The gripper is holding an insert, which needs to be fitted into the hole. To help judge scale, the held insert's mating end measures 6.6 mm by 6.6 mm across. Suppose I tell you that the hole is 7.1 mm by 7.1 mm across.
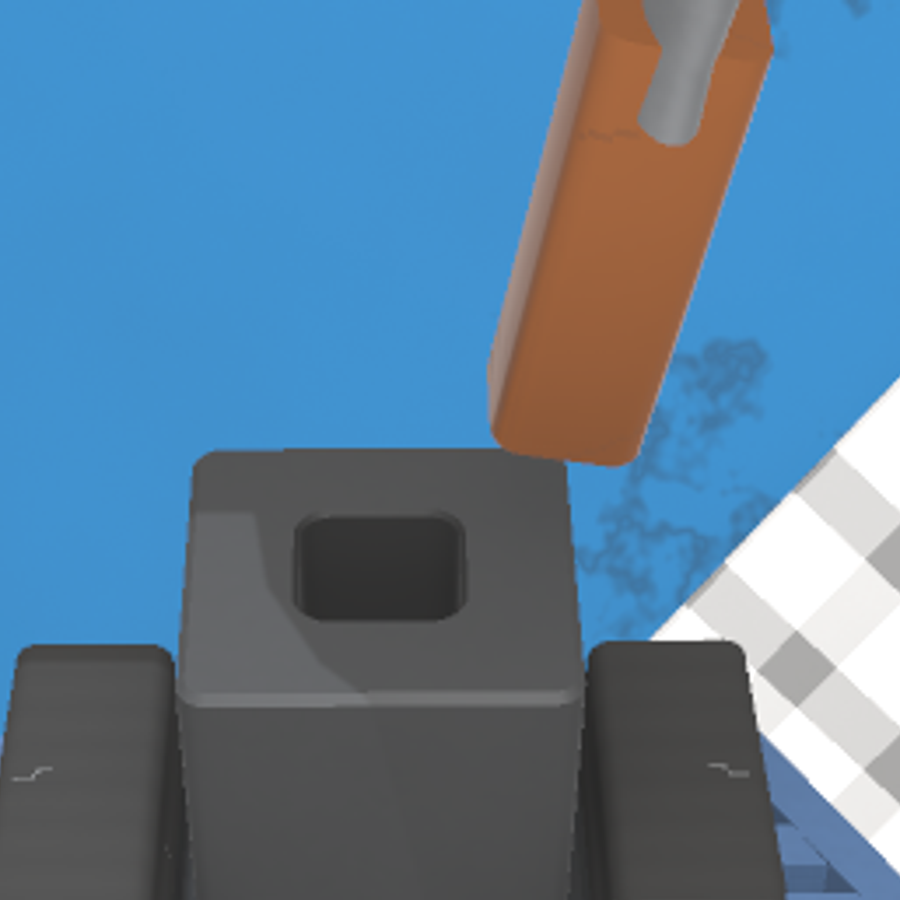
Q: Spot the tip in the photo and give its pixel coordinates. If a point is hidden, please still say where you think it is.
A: [560, 413]
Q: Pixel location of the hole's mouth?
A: [379, 564]
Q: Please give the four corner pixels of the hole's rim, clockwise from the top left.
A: [299, 512], [459, 511], [463, 617], [296, 618]
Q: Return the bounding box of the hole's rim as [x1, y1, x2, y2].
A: [296, 511, 463, 618]
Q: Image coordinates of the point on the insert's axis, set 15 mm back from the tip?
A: [651, 107]
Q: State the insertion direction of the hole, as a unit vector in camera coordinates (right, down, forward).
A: [0.01, 0.65, 0.76]
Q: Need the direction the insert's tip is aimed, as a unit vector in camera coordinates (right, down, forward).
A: [-0.17, 0.61, 0.77]
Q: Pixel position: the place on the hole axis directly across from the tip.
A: [379, 490]
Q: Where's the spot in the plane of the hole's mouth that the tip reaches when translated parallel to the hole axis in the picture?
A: [555, 487]
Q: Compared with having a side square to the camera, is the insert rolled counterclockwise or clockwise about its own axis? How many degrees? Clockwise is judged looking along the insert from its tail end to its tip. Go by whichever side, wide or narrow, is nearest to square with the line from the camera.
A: counterclockwise, 13°
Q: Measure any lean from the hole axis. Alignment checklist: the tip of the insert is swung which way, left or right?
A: left
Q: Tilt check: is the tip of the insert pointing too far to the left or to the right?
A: left
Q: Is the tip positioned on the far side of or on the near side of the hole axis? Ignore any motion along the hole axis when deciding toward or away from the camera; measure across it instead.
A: far side
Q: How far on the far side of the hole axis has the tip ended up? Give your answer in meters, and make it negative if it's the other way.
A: +0.0056
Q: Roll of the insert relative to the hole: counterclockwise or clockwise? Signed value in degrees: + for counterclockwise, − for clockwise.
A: 0
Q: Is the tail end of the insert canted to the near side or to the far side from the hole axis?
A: near side
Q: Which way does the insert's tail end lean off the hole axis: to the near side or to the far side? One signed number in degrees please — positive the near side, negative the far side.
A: +2
